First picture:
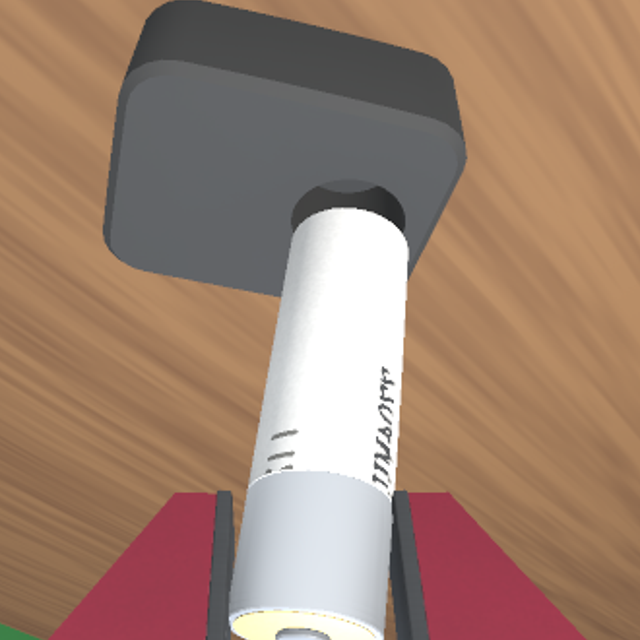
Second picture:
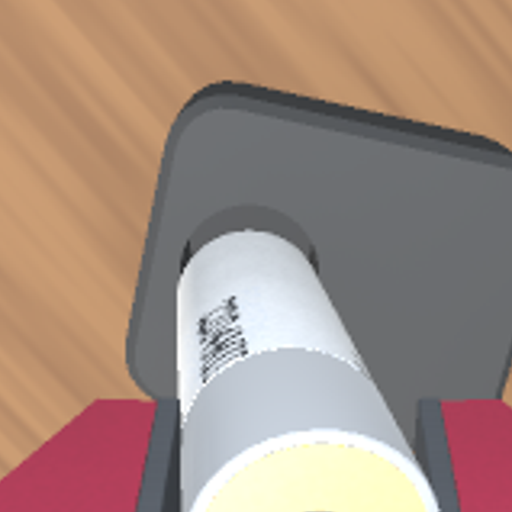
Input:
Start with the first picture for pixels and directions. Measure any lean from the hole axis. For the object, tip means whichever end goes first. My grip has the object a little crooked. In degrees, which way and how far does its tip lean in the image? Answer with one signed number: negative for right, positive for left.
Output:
-5°
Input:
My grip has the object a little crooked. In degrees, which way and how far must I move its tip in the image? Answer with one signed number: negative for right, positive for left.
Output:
5°
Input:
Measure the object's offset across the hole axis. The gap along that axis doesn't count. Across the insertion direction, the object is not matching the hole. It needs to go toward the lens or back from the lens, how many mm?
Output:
Back from the lens, 2 mm.
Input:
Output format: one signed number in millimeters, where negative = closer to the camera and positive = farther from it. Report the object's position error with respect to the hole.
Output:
-2
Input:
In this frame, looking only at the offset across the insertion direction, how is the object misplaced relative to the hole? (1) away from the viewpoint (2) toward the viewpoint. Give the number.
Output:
2
